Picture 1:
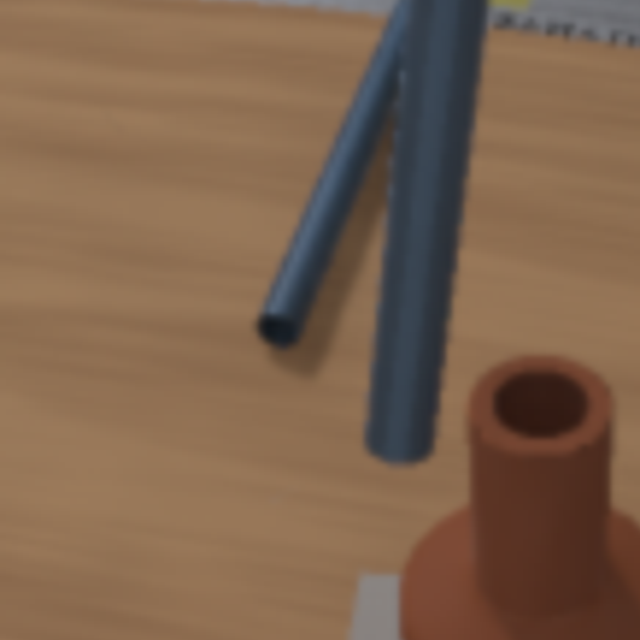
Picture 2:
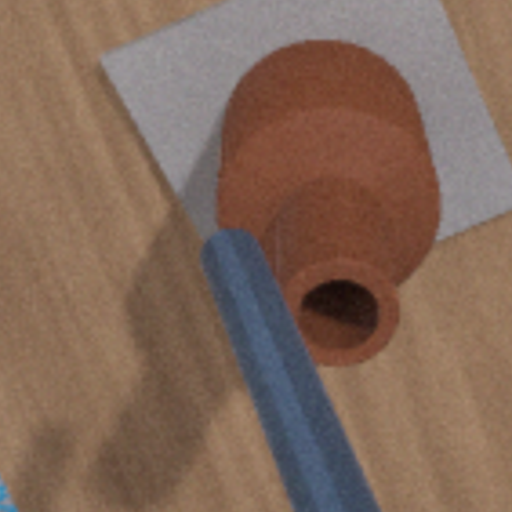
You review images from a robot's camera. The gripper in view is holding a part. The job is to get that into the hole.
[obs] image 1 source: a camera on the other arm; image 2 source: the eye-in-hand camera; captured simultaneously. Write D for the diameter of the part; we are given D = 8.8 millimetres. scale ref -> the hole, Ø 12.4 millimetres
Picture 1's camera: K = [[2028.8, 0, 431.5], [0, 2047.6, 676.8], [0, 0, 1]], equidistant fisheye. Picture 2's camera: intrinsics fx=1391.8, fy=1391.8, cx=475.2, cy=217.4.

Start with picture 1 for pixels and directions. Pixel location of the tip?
[399, 443]

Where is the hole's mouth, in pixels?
[540, 403]

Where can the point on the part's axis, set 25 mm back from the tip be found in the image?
[418, 268]

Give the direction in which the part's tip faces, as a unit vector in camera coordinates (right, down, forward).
[-0.10, 0.73, 0.67]

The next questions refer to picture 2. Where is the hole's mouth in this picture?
[338, 315]

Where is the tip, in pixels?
[230, 255]

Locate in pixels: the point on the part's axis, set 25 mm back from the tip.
[267, 343]

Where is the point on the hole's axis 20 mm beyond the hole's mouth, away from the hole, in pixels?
[344, 387]

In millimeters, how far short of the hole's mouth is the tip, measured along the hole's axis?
1.1 mm

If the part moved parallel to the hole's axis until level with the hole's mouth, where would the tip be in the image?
[230, 251]

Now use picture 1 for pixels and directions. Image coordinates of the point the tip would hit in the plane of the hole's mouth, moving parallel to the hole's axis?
[399, 450]

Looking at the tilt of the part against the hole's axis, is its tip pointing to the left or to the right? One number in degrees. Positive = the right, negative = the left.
-8

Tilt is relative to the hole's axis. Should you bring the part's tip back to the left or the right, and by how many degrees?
The right, 8°

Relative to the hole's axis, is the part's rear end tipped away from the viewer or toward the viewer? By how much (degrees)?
10° away

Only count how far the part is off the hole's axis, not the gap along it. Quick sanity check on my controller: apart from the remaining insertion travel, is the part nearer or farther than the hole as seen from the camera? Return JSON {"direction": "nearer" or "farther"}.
{"direction": "nearer"}

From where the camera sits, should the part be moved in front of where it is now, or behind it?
behind

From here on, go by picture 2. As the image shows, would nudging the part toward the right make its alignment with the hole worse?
No
